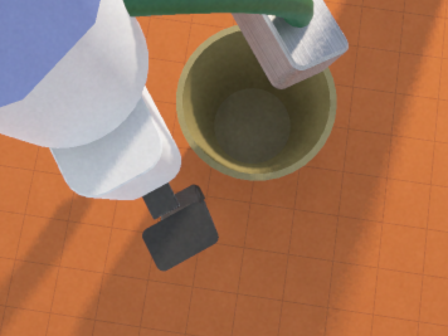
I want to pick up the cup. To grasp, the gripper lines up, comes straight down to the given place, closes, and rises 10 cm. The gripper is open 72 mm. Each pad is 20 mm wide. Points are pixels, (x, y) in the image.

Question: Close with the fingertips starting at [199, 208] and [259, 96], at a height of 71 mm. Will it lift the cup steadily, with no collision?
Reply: Yes
